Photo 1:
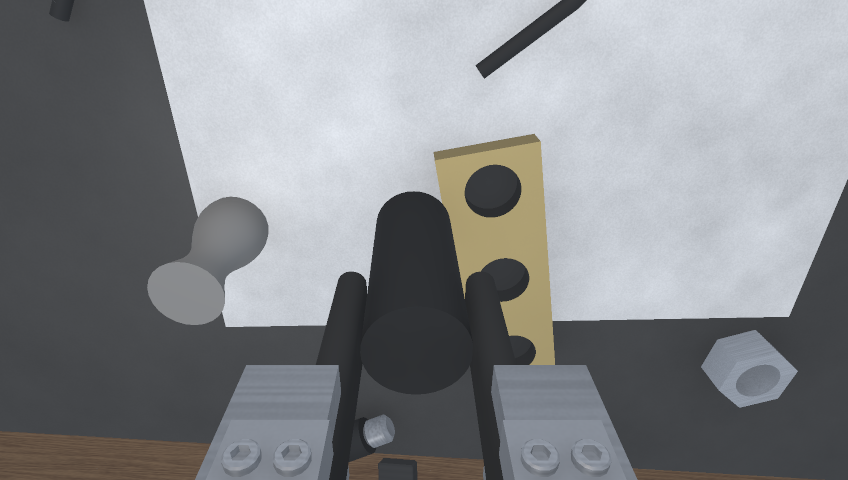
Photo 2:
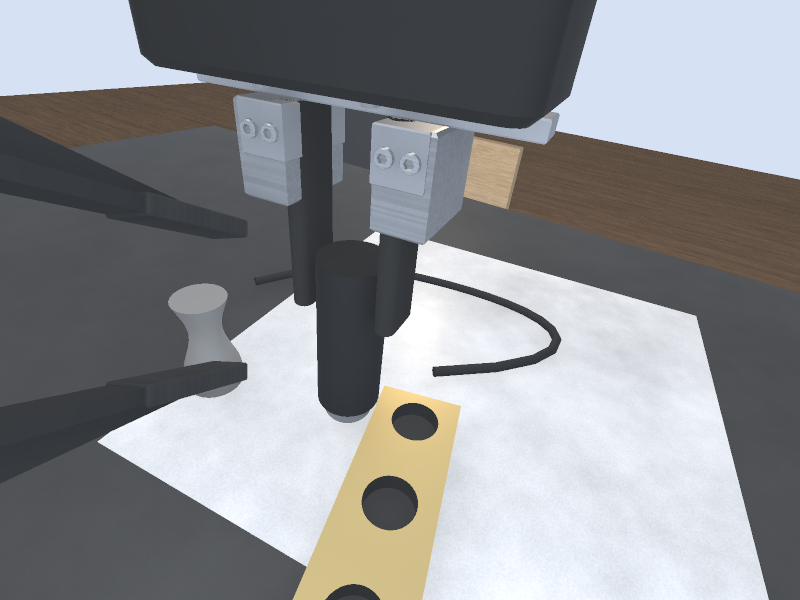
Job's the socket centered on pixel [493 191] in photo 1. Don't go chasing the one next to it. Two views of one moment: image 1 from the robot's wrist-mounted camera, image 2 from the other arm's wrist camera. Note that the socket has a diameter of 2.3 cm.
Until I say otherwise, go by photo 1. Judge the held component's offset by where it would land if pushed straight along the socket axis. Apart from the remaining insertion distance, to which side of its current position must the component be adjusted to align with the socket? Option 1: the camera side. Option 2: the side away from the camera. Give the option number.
1

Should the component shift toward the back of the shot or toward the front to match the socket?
Toward the front

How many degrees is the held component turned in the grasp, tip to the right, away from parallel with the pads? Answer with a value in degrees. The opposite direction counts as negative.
-1

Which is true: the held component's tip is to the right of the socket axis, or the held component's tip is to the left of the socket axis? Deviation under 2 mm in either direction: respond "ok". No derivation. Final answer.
Left

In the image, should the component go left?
No

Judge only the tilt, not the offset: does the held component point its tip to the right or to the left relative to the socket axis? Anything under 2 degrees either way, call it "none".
none
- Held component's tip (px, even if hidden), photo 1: [413, 215]
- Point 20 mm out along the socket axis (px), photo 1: [501, 212]
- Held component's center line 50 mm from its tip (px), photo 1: [415, 282]
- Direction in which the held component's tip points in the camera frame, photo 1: [-0.02, -0.47, 0.88]
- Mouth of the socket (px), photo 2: [415, 420]
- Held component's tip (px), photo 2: [348, 405]
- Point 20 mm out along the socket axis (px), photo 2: [419, 392]
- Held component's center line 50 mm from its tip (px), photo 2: [351, 325]
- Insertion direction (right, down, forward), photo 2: [-0.09, 0.82, 0.56]
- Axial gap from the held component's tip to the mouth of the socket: 2 mm
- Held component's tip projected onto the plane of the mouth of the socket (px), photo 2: [348, 408]
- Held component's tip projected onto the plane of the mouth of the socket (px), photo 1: [413, 213]
